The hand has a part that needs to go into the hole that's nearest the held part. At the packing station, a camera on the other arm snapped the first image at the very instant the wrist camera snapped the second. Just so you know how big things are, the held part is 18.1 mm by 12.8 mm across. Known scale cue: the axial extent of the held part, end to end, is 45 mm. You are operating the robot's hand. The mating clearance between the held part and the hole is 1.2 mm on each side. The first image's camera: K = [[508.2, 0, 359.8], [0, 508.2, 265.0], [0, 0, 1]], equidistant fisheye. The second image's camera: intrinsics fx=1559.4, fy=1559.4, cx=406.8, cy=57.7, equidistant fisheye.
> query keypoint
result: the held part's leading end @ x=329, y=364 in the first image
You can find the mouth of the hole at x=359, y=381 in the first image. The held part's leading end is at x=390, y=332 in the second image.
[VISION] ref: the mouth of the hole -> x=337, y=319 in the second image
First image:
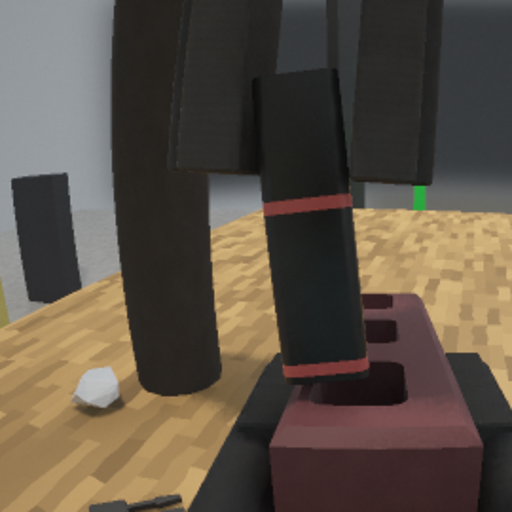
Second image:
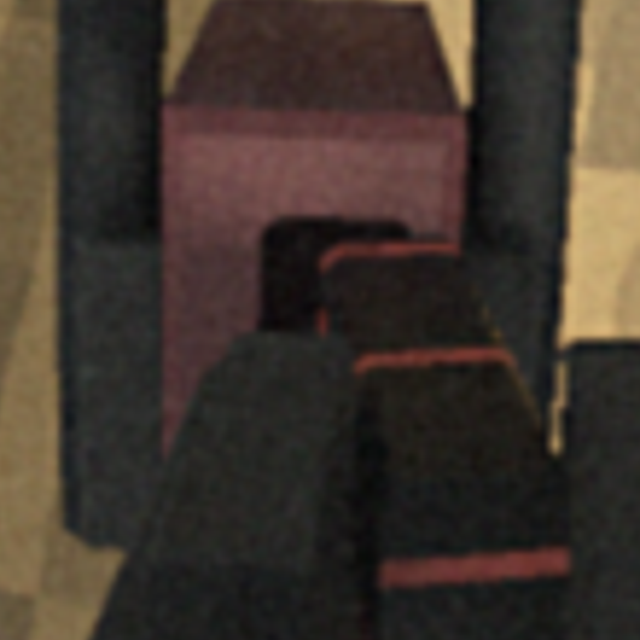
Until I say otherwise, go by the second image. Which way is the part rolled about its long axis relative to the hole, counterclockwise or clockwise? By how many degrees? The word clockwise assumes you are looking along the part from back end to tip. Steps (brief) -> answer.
Across its tip, its midline runs from x=322, y=335 to x=459, y=328
Matched to the hole, that would run from x=322, y=332 to x=458, y=331
So it's rolled about 3° counterclockwise
Final answer: 3° counterclockwise

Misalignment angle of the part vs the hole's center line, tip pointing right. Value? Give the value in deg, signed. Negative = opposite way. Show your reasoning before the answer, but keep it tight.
Tip at x=390, y=332
30 mm back along its center line: x=441, y=487
If it were straight, that would be at x=404, y=479
The difference has a component of 36.8 px right
At about 13.33 px/mm, that's 36.8 / 13.33 = 2.8 mm
Its back end leans asin(2.8 / 30) = 5° that way, so its tip points left
Final answer: -5

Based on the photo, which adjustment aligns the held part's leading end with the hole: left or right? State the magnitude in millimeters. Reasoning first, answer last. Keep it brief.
Tip at x=390, y=332, hole at x=337, y=319
Gap along the axis ≈ 2.9 mm
Pushed straight in, it lands at x=389, y=320
Its miss has a component of 52.4 px right
Scale that way ≈ 10.59 px/mm
Offset = 52.4 / 10.59 = 4.9 mm
Final answer: 4.9 mm left
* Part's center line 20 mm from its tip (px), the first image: x=315, y=242
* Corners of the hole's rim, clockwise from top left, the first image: x=320, y=361, x=402, y=361, x=409, y=405, x=306, y=404
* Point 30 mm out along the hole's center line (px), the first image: x=358, y=196
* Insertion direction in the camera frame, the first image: [0.01, 0.99, 0.13]
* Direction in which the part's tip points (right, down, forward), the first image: [0.10, 0.99, 0.11]
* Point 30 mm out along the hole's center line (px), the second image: x=337, y=461
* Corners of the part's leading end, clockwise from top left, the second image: x=320, y=243, x=460, y=237, x=457, y=415, x=323, y=422
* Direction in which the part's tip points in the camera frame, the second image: [-0.14, -0.23, 0.96]
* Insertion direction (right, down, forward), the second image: [-0.04, -0.20, 0.98]
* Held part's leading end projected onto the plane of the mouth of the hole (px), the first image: x=329, y=380

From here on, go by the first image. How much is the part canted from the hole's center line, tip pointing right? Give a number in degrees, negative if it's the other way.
+5

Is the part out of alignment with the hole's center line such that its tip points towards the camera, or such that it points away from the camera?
Towards

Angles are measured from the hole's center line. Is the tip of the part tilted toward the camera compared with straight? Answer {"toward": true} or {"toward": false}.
{"toward": true}
